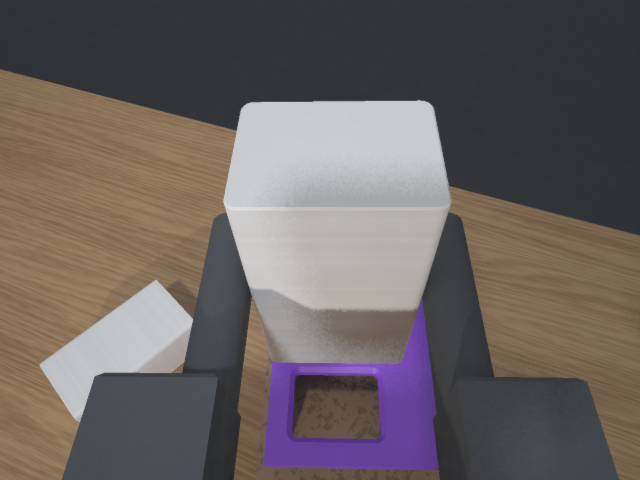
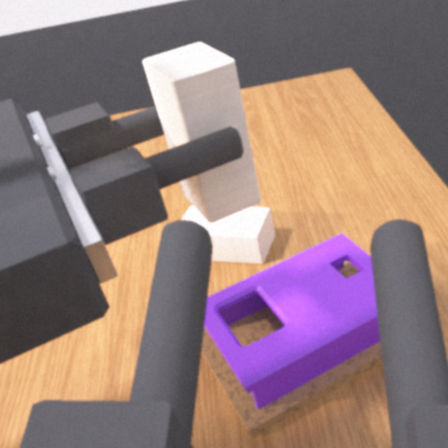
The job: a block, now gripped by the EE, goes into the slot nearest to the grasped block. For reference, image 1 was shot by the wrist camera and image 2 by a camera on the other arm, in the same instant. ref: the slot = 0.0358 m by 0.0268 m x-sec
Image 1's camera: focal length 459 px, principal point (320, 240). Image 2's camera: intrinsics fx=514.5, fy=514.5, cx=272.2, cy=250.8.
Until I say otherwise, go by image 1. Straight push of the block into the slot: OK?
Yes. It's lined up and straight, so guide it straight in.
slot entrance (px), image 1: (336, 402)
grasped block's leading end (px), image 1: (336, 318)
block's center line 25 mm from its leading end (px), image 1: (336, 269)
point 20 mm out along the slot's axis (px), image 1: (336, 386)
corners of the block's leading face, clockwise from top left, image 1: (277, 277), (396, 278), (404, 364), (269, 362)
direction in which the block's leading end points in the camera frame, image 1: [0.03, 0.59, 0.81]
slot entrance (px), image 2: (250, 314)
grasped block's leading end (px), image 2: (220, 196)
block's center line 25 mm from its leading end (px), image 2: (208, 147)
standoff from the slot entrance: 77.4 mm
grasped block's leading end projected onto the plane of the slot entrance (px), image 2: (250, 314)
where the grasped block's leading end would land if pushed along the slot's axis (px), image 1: (336, 402)
